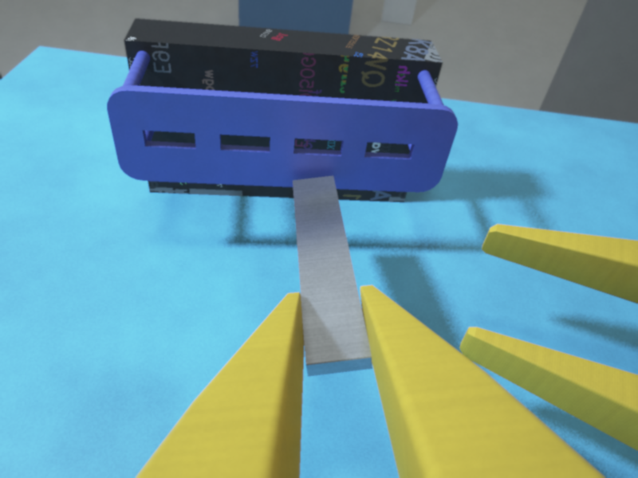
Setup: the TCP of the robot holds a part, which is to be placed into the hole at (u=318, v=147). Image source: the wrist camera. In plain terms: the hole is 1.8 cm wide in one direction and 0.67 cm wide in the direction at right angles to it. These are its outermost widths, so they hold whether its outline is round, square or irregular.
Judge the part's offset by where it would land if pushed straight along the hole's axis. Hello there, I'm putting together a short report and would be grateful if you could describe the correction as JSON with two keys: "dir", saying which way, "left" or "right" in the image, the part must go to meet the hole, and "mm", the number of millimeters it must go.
{"dir": "right", "mm": 3.0}
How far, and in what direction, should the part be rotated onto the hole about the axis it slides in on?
10 degrees clockwise
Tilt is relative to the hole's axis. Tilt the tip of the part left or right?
Right
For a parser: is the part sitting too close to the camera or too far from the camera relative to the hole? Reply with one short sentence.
It is too far from the camera.
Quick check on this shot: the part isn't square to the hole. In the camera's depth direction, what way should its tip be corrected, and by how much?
Toward the camera, 9°
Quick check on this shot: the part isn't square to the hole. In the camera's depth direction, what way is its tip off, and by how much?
Away from the camera, 9°
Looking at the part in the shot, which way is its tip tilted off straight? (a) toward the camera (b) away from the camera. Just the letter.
b
